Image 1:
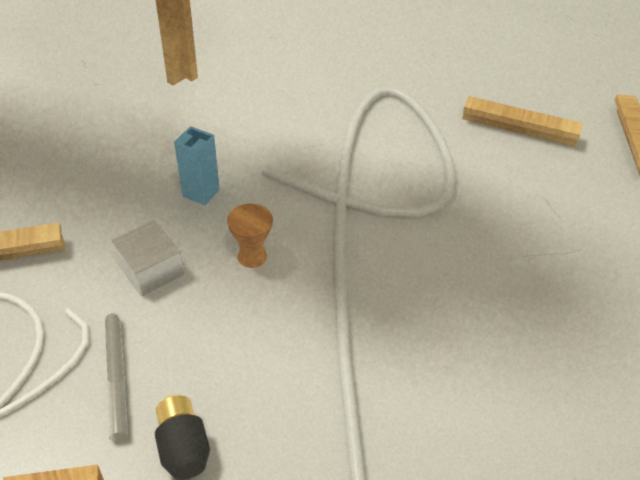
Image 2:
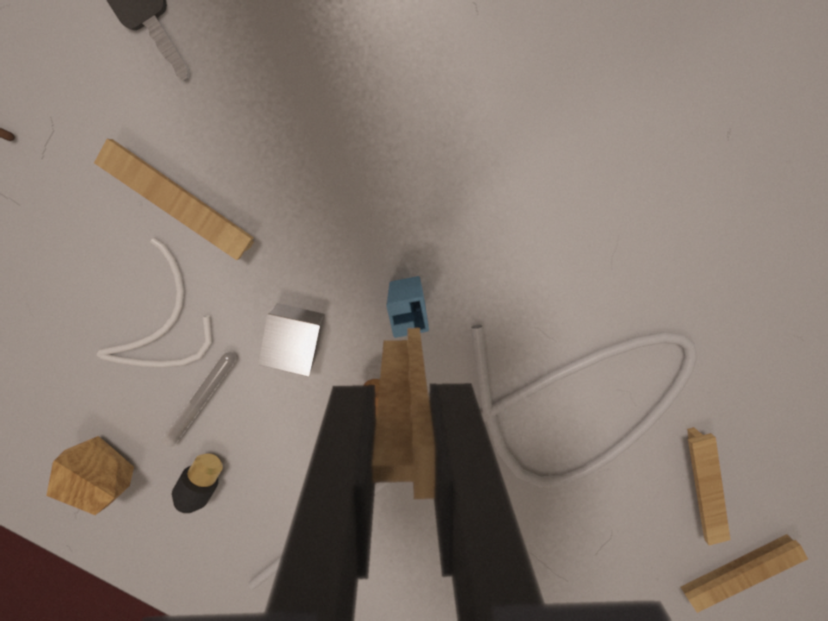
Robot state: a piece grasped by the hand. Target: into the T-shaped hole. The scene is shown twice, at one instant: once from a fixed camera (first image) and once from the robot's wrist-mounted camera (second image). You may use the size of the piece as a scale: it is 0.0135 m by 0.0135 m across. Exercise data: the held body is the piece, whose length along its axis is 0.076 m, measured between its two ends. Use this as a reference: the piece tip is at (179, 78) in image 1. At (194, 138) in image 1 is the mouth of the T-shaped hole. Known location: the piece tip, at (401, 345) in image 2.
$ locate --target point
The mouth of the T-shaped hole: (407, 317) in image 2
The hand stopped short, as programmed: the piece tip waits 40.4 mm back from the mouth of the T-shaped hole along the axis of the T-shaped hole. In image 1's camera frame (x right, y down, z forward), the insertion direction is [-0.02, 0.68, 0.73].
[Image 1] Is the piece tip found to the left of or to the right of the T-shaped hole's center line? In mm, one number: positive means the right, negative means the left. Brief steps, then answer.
Tip at (179, 78), T-shaped hole at (194, 138)
Gap along the axis ≈ 40.4 mm
Pushed straight in, it lands at (187, 139)
Its miss has a component of 6.4 px to the left
Scale that way ≈ 1.79 px/mm
Offset = 6.4 / 1.79 = 3.6 mm
Answer: -3.6

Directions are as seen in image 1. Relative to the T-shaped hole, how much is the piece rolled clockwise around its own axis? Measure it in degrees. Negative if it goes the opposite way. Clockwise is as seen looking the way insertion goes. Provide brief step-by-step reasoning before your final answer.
Across its tip, its midline runs from (170, 84) to (188, 73)
Matched to the T-shaped hole, that would run from (172, 85) to (187, 72)
So it's rolled about 11° clockwise
Answer: 11

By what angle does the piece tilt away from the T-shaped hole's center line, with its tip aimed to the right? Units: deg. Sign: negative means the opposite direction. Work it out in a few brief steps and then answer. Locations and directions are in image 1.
Tip at (179, 78)
30 mm back along its center line: (173, 26)
If it were straight, that would be at (172, 26)
The difference has a component of 0.4 px to the right
At about 2.07 px/mm, that's 0.4 / 2.07 = 0.2 mm
Its back end leans asin(0.2 / 30) = 0° that way
Answer: 0
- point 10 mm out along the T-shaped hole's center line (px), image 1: (192, 124)
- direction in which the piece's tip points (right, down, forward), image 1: [-0.03, 0.69, 0.73]
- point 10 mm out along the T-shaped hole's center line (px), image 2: (408, 324)
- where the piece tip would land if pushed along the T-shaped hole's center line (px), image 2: (402, 312)

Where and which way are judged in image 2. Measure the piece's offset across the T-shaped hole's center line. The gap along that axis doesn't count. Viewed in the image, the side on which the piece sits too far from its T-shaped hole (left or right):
Left

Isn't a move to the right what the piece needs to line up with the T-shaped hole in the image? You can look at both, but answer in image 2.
Yes
